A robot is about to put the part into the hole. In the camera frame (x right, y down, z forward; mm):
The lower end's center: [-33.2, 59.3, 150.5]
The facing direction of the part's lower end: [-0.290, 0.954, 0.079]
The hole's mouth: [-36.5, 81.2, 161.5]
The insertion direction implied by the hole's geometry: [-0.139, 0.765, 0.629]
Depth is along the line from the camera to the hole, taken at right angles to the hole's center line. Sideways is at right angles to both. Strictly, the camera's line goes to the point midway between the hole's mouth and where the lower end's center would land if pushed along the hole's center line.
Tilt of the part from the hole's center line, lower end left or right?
left
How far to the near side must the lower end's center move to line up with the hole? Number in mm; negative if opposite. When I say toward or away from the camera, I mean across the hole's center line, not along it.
5
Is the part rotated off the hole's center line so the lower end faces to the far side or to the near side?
near side
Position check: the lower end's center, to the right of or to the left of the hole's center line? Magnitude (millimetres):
1 mm right
